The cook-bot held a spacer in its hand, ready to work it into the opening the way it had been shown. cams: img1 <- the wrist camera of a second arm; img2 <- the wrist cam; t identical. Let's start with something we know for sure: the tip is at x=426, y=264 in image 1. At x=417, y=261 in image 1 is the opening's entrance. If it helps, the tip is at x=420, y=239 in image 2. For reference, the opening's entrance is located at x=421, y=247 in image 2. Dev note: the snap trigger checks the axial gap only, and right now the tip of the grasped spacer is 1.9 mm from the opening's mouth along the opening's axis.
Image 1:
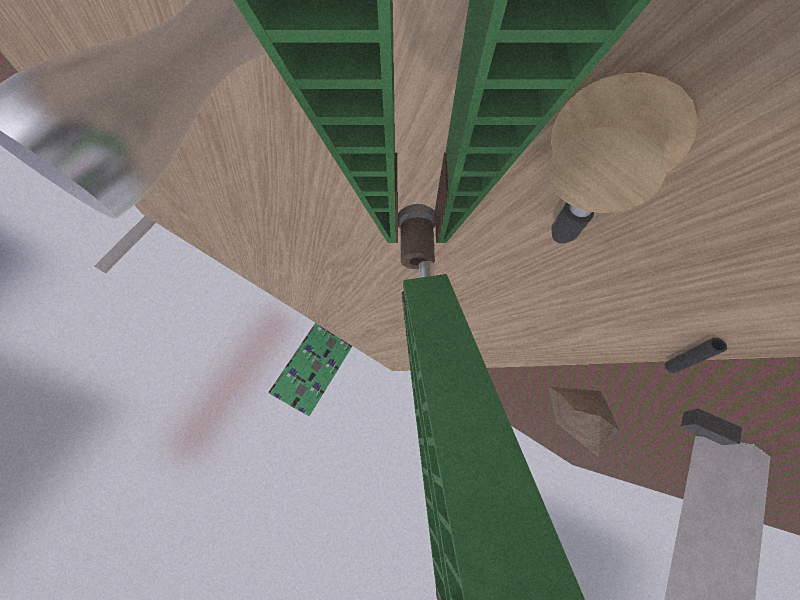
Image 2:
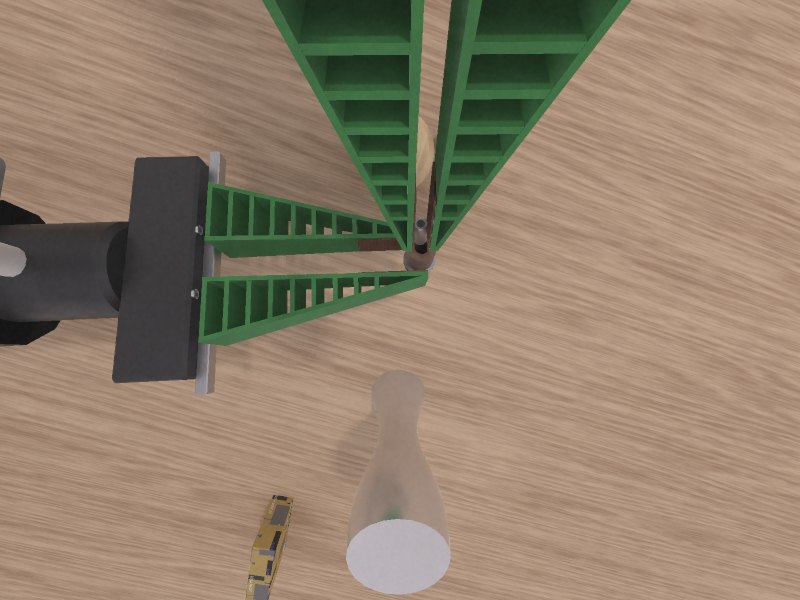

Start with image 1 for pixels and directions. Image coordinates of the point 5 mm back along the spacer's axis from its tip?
x=426, y=274
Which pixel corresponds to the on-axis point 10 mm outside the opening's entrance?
x=418, y=282
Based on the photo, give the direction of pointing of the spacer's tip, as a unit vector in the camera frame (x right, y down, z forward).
[-0.03, -0.91, 0.41]
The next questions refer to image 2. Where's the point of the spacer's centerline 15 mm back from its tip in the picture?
x=420, y=226
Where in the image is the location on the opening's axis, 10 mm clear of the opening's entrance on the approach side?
x=423, y=239
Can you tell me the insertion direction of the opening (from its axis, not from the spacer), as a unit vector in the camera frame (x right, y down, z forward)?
[0.00, 0.19, 0.98]
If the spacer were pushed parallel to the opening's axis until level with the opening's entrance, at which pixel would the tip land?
x=419, y=240
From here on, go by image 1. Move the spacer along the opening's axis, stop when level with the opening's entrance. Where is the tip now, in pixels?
x=425, y=260
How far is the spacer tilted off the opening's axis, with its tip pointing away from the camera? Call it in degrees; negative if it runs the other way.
2
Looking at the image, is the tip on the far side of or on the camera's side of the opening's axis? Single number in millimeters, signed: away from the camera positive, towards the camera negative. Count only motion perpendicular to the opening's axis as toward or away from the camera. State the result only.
-0.6
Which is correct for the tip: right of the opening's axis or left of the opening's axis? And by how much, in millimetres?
right, 3.5 mm
